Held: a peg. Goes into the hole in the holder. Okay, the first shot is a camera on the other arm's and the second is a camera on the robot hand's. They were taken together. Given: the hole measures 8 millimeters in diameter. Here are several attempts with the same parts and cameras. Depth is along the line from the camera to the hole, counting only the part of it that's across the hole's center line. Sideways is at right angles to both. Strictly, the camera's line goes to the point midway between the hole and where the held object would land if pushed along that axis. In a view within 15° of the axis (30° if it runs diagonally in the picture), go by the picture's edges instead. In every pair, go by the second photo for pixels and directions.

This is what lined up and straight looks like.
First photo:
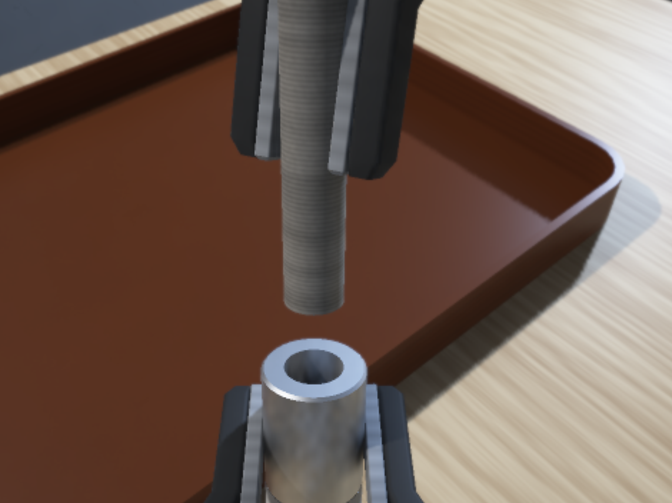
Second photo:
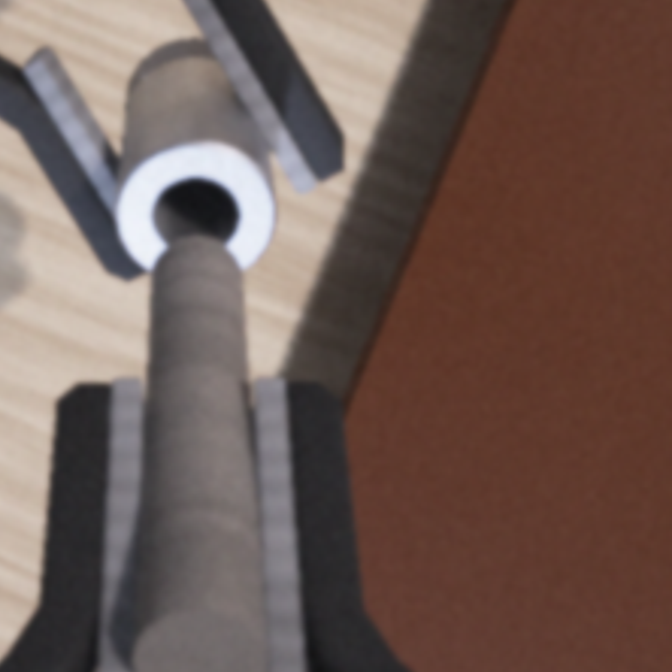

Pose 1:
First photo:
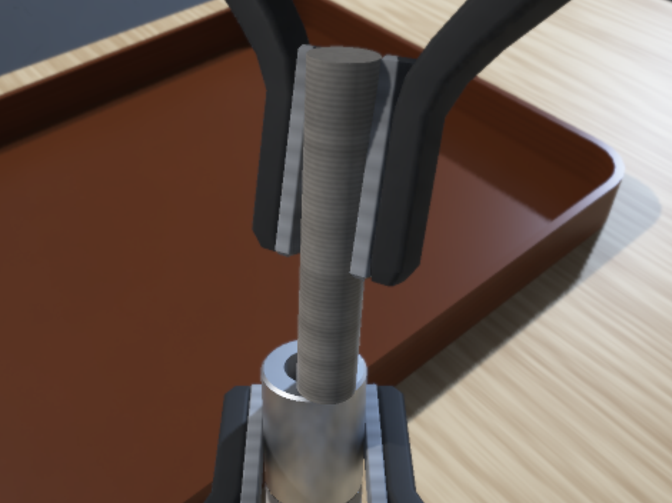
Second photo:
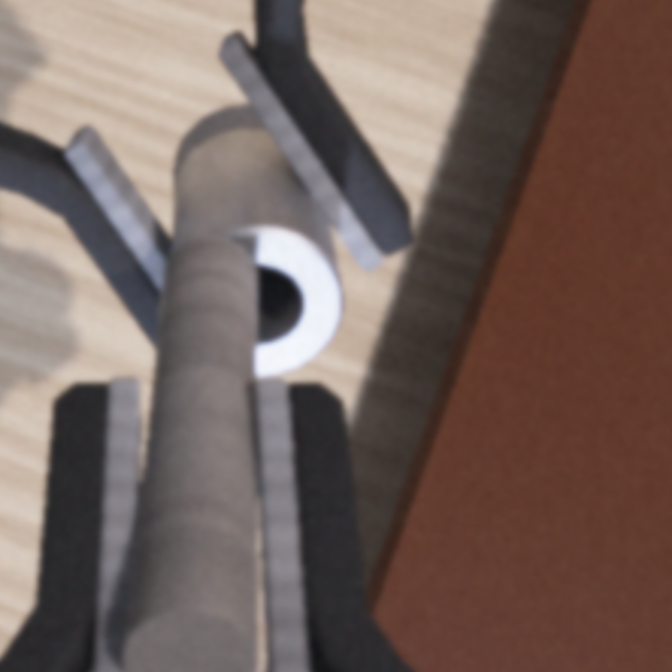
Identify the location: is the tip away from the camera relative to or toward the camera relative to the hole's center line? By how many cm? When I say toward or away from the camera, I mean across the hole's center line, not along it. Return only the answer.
toward, 0.31 cm
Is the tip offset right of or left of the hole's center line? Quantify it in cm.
left, 0.37 cm
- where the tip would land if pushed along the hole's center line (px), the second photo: (210, 274)

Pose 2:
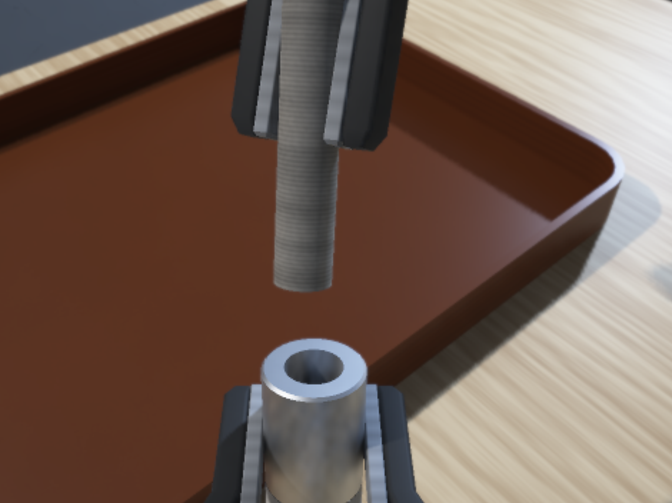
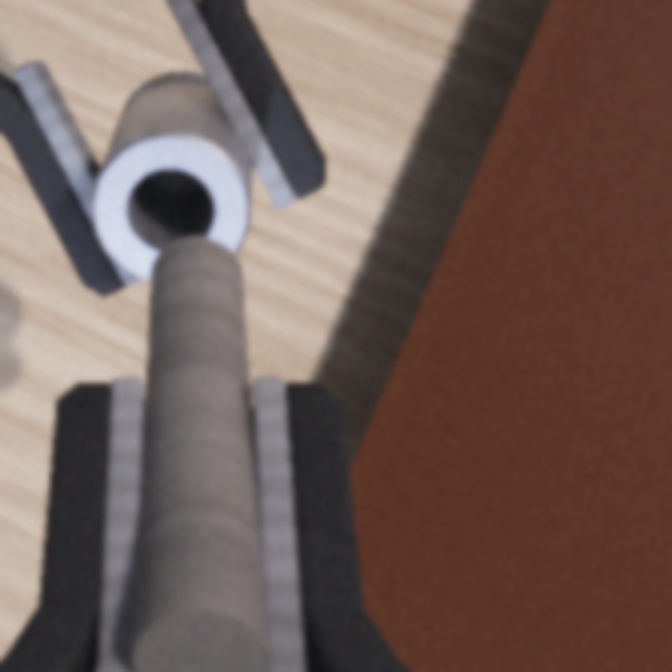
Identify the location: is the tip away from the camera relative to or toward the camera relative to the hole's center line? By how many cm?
away, 0.15 cm
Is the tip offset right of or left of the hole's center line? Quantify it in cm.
right, 0.30 cm
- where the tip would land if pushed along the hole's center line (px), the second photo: (201, 232)

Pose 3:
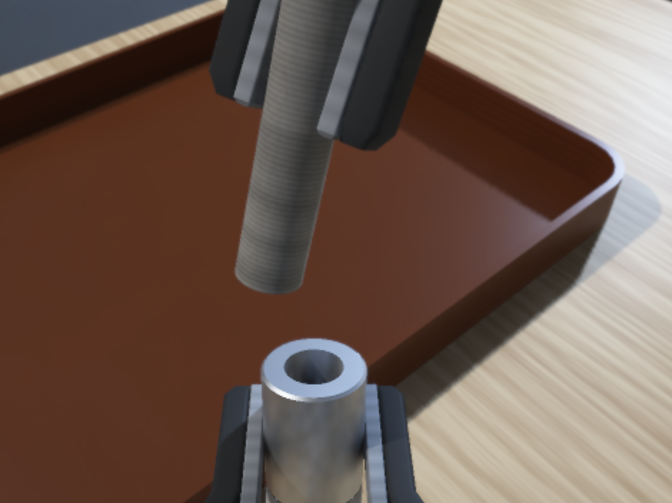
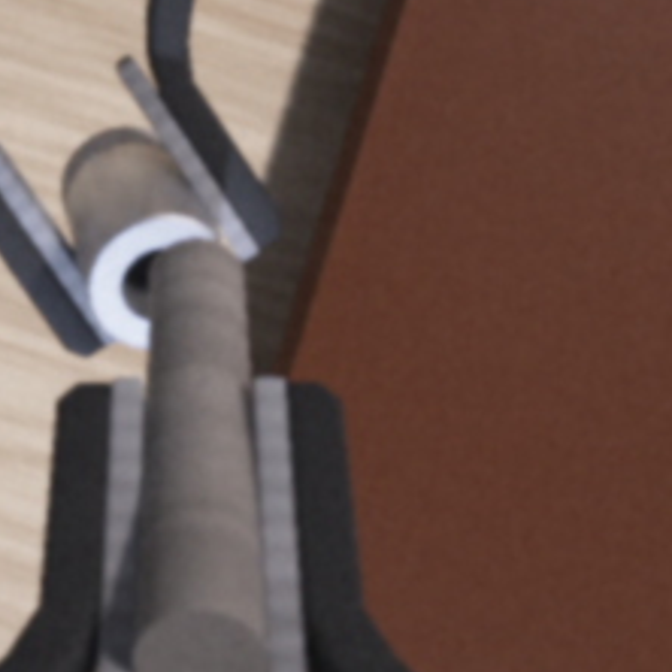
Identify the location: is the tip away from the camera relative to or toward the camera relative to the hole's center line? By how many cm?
toward, 0.93 cm
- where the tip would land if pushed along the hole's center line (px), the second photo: (159, 190)

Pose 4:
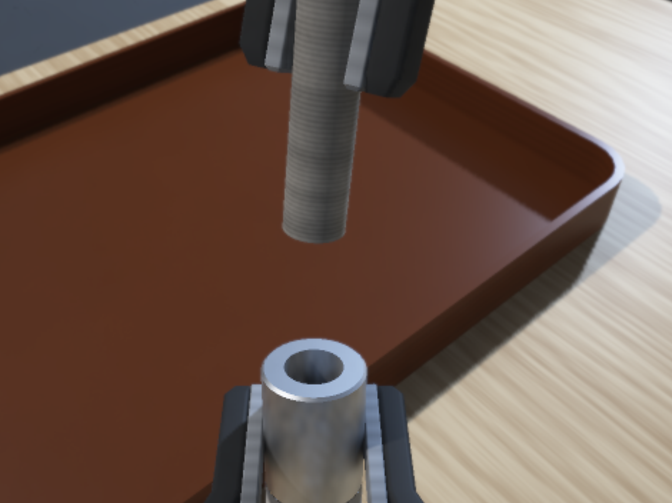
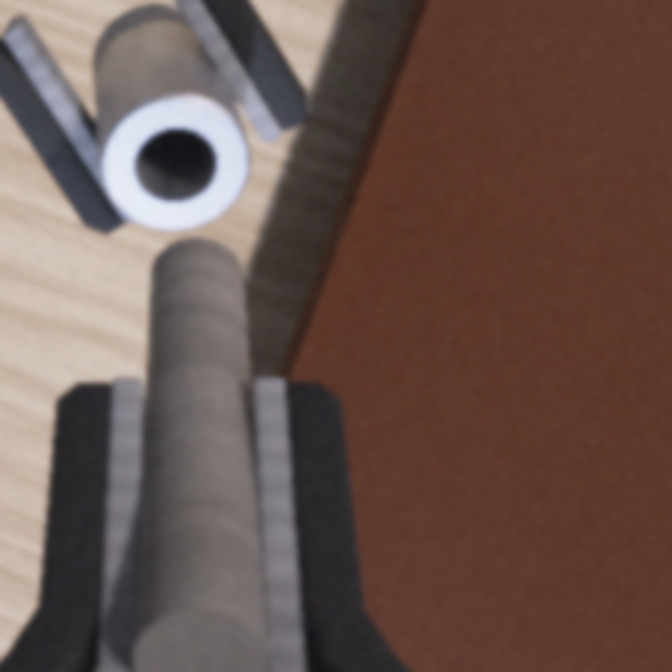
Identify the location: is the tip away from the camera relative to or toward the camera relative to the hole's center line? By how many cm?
0.00 cm
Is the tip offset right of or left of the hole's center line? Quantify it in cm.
0.00 cm
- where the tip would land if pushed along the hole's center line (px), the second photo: (175, 165)
